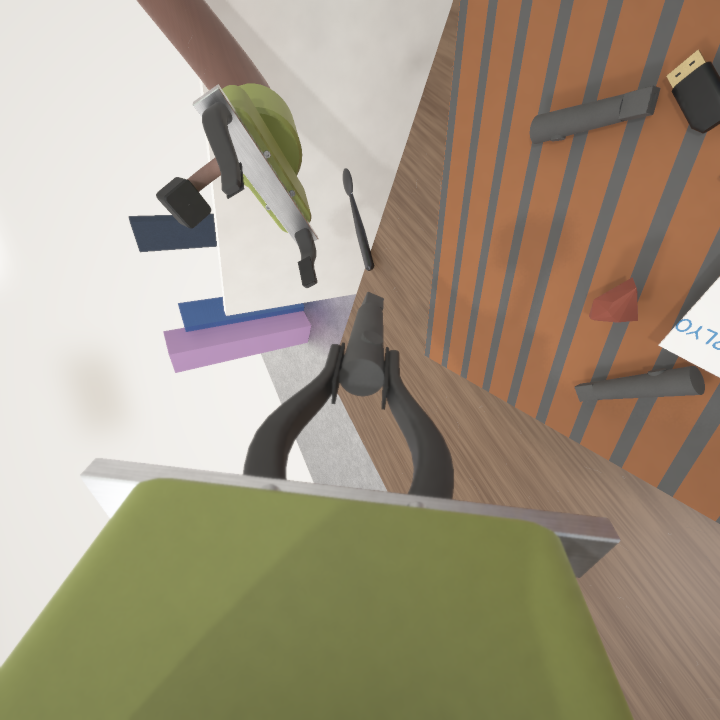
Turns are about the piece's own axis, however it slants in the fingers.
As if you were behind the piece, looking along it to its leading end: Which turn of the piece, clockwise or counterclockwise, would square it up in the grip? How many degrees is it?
counterclockwise, 18°
